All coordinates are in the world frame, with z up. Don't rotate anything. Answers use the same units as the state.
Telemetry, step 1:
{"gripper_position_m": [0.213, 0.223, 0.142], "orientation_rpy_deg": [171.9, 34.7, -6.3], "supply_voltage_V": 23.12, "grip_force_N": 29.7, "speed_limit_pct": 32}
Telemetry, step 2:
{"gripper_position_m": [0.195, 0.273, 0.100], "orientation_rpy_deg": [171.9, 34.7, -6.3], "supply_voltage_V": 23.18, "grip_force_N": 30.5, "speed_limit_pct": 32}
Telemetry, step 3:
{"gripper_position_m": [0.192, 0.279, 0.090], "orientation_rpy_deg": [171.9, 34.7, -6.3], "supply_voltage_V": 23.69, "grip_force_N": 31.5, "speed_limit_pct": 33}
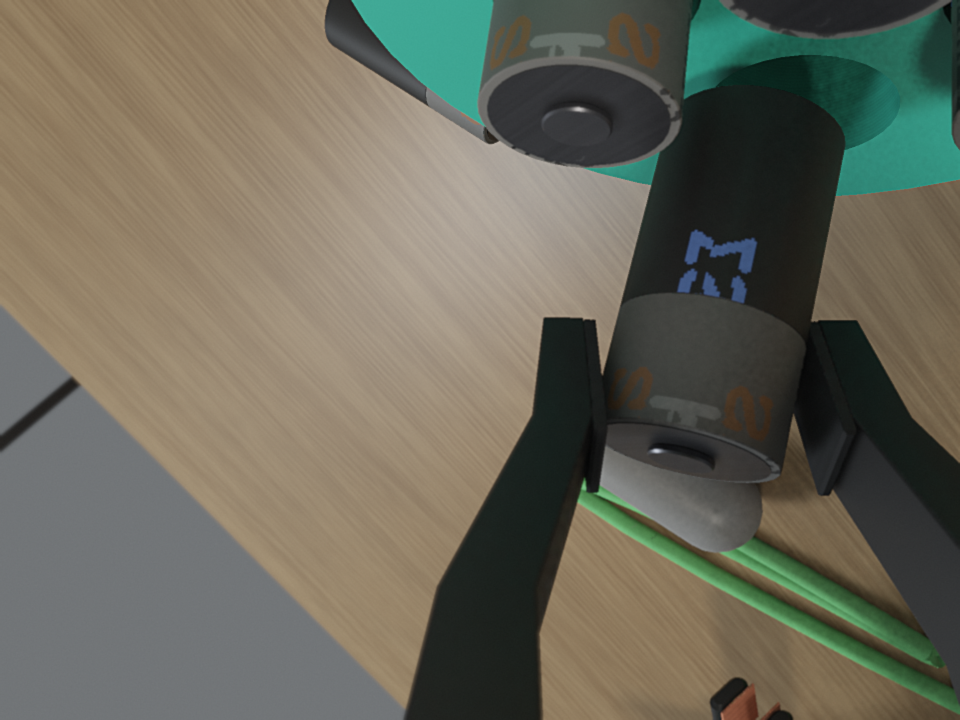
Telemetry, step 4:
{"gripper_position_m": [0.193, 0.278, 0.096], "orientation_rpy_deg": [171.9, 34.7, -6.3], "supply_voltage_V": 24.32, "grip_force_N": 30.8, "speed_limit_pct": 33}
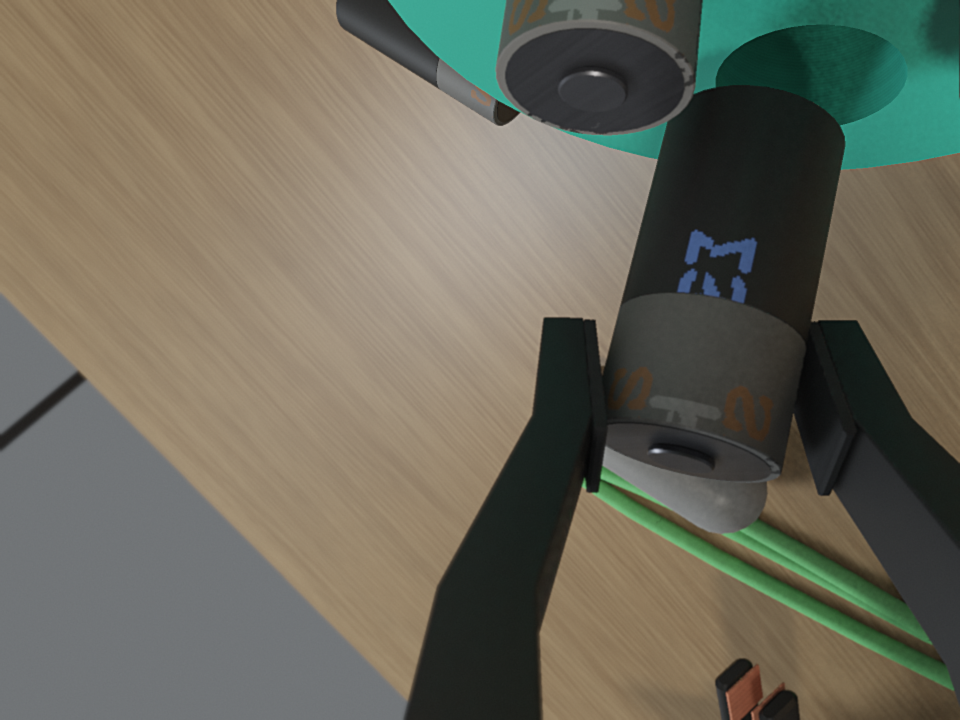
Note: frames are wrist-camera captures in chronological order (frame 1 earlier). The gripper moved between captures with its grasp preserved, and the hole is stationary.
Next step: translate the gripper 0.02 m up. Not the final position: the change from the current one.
[0.000, 0.000, 0.020]
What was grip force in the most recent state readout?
30.8 N
